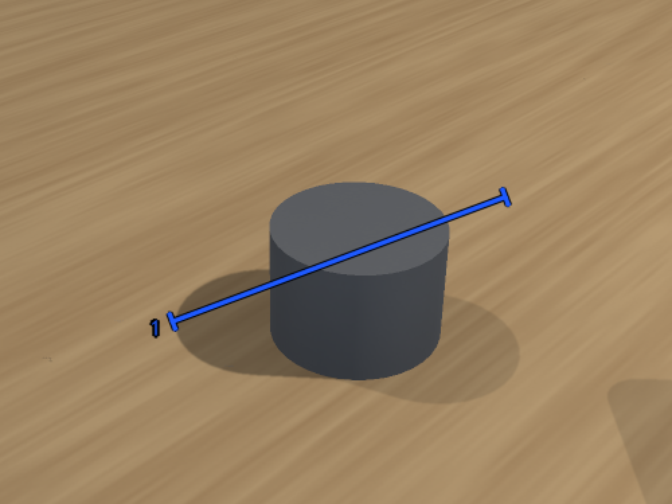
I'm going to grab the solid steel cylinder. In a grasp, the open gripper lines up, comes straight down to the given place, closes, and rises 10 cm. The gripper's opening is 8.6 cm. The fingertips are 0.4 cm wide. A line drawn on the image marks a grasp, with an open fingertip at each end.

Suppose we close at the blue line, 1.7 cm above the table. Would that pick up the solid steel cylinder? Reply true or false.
true
